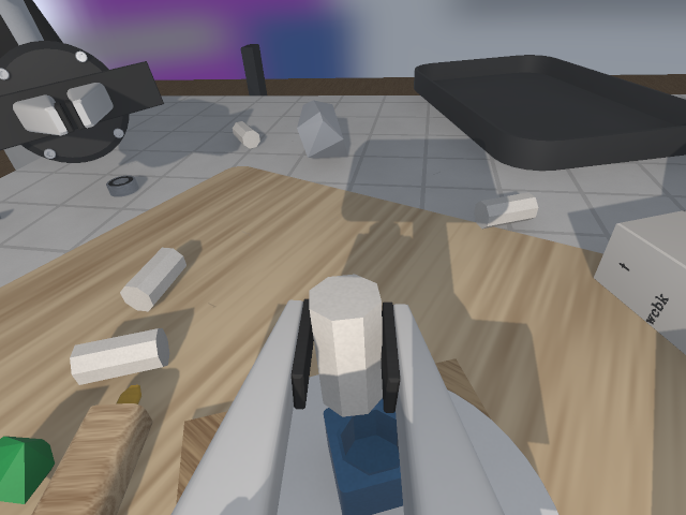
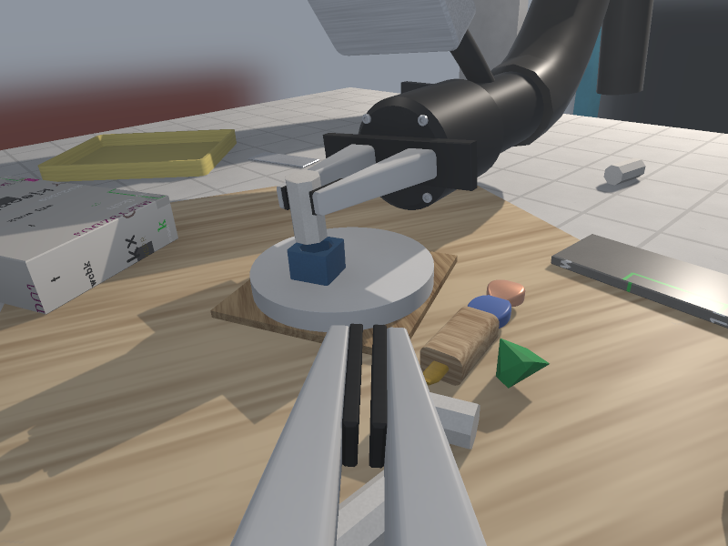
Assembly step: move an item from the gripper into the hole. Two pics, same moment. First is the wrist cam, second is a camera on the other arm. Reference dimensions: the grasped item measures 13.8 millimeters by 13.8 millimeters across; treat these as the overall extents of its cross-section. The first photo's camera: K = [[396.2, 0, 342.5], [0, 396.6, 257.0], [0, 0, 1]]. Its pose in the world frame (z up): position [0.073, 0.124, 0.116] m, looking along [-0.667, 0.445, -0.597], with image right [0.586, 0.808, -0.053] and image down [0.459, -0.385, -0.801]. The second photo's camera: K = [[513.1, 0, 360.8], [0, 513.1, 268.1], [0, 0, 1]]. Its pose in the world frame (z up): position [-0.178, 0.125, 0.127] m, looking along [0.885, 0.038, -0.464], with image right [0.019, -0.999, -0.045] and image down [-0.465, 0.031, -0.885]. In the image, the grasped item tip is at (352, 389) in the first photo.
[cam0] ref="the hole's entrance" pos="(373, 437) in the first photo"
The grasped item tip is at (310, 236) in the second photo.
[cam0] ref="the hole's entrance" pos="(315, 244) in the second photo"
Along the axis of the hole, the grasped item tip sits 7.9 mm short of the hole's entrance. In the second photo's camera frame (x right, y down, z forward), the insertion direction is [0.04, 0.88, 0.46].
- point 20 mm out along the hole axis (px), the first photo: (372, 384)
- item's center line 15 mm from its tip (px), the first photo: (348, 343)
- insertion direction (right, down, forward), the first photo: [0.05, 0.80, 0.60]
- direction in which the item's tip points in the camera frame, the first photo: [0.07, 0.84, 0.54]
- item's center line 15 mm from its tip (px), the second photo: (306, 205)
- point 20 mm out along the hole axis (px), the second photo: (312, 203)
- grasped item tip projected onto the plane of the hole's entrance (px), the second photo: (312, 252)
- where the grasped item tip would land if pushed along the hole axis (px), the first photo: (353, 409)
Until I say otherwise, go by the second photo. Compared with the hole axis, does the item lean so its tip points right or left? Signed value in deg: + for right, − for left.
+2
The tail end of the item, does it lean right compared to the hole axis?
no
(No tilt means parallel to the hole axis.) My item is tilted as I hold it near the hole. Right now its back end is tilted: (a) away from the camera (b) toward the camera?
b
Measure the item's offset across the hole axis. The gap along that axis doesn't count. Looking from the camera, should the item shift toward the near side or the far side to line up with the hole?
Far side
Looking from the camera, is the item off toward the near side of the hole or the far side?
Near side
